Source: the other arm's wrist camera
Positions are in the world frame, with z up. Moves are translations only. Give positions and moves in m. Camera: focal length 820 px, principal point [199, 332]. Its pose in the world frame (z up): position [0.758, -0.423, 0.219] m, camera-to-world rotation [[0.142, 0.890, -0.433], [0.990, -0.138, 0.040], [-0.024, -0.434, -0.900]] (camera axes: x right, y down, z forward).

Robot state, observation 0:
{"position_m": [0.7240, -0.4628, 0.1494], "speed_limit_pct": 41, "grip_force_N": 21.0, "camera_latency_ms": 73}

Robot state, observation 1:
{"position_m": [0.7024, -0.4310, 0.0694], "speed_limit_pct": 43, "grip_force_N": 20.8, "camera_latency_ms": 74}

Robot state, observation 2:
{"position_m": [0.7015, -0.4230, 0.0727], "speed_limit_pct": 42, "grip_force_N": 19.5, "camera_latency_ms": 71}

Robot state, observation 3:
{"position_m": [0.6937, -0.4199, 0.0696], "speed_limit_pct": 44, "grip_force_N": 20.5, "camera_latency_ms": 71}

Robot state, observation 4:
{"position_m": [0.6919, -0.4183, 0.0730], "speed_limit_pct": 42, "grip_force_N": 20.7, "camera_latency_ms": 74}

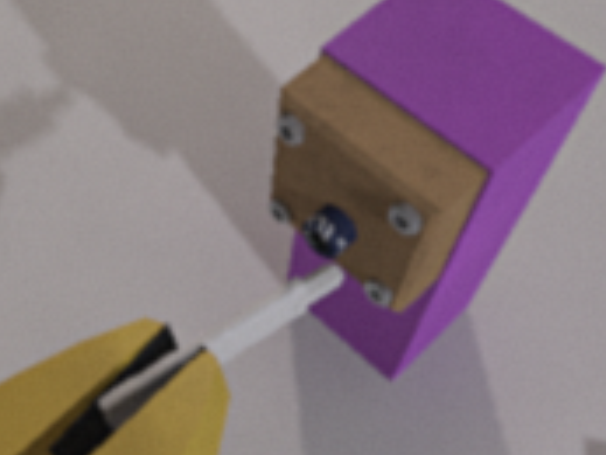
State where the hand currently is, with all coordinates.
[0.6919, -0.4183, 0.0730]

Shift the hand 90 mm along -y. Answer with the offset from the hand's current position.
[0.0000, -0.0900, 0.0000]
